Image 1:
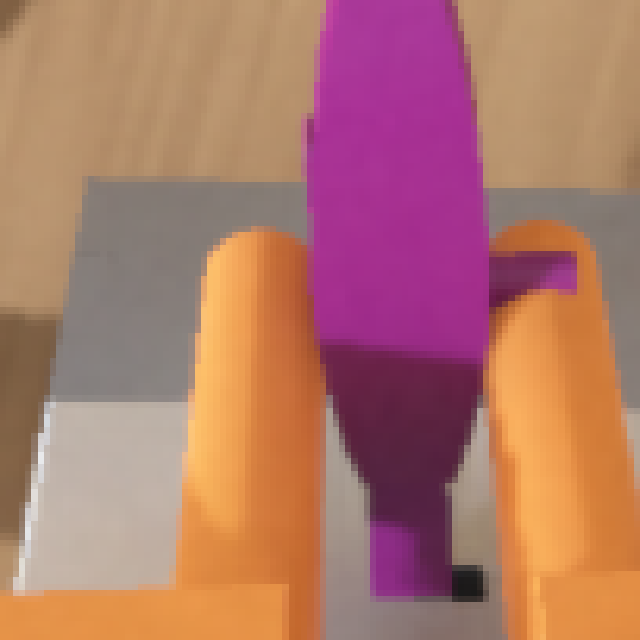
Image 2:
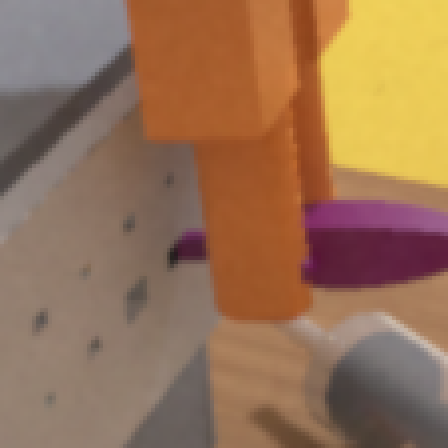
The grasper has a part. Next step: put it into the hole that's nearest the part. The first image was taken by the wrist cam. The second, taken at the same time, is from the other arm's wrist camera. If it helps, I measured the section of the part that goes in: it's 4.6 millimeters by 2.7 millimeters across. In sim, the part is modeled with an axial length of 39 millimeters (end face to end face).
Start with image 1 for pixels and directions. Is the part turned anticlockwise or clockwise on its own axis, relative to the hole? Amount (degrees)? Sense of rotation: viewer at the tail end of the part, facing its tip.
Can't tell exactly from this view: probably between 16.0 degrees clockwise and 13.0 degrees anticlockwise. A closer look or another angle would help.
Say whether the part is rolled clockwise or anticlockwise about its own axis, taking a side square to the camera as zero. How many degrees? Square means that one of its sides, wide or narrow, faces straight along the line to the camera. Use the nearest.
Unclear from this view: probably between 20.0 degrees clockwise and 9.0 degrees anticlockwise. I'd look again from closer, or from another side.
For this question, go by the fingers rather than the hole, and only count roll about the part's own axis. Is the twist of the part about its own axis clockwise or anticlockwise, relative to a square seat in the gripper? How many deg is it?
Hard to tell from this view: probably between 3.0 degrees clockwise and 25.0 degrees anticlockwise. A closer look or another angle would help.
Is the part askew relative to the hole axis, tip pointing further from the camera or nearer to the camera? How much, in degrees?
Further, 5.2 degrees
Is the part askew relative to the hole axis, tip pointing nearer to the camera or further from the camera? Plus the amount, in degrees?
Further, 5.2 degrees
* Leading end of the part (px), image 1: [412, 581]
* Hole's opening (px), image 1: [442, 582]
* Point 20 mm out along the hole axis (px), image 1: [461, 264]
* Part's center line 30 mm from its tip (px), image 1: [394, 116]
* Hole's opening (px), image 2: [175, 254]
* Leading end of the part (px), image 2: [182, 245]
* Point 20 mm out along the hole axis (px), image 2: [312, 270]
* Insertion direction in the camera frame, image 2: [-0.92, -0.14, 0.37]
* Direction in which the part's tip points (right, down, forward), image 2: [-0.94, -0.03, 0.35]
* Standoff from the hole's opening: 0.04 cm
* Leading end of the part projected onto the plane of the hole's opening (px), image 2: [179, 245]
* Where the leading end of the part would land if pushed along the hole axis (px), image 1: [411, 588]
